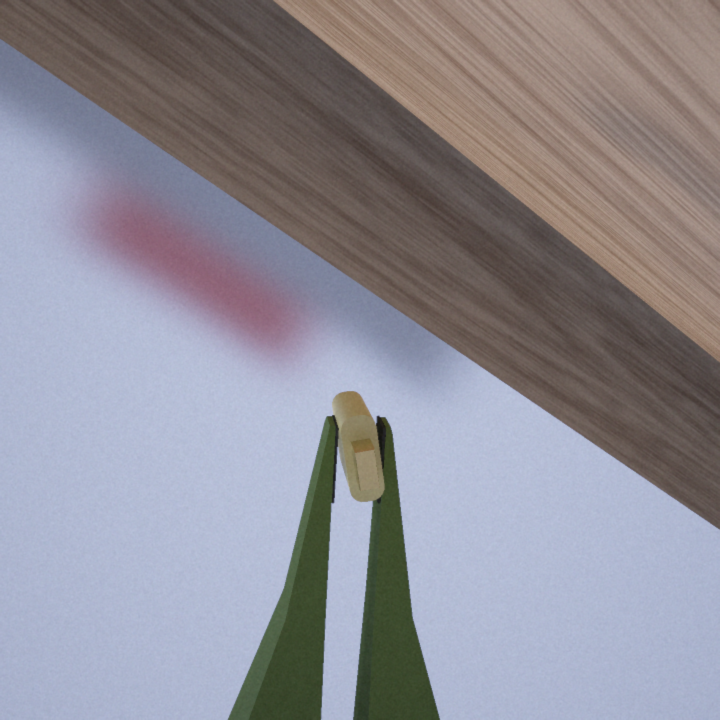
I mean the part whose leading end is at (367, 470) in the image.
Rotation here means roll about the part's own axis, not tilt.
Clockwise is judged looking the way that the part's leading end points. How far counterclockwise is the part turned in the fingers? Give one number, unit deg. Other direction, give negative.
-11
